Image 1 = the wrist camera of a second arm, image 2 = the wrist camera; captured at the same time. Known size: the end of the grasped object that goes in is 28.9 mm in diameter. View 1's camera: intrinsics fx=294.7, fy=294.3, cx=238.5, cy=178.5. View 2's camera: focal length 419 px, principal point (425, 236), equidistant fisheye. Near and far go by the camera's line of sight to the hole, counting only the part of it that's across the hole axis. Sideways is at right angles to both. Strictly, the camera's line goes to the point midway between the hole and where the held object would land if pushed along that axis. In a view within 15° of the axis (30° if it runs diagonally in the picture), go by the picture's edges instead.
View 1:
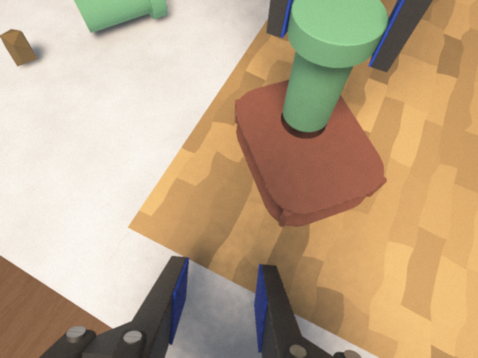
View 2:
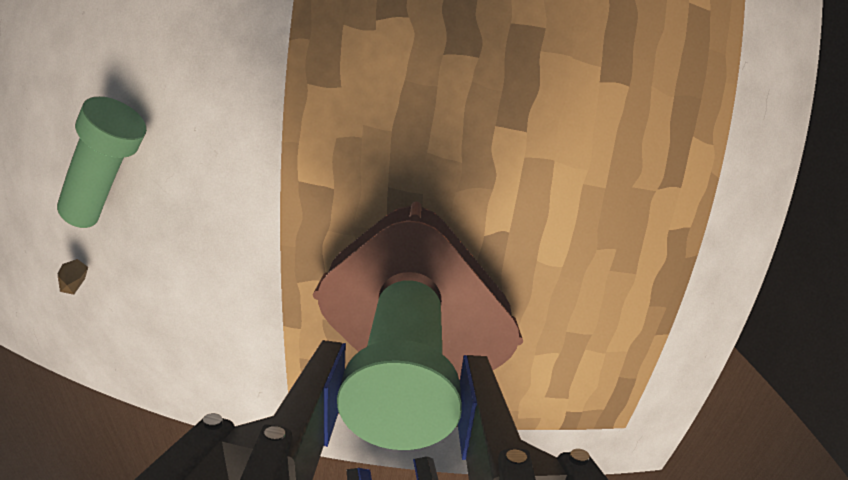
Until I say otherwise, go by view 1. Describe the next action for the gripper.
It's lined up and straight, so push it straight in.
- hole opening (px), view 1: (303, 119)
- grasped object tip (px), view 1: (306, 112)
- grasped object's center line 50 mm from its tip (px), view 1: (328, 43)
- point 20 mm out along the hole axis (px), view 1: (311, 98)
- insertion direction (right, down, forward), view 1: [-0.01, 0.43, 0.90]
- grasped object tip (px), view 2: (409, 309)
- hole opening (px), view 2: (409, 300)
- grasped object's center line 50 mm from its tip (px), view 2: (401, 379)
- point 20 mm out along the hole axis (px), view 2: (407, 323)
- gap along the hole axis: 7 mm
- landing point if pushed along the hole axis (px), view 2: (409, 301)
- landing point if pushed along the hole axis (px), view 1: (303, 119)
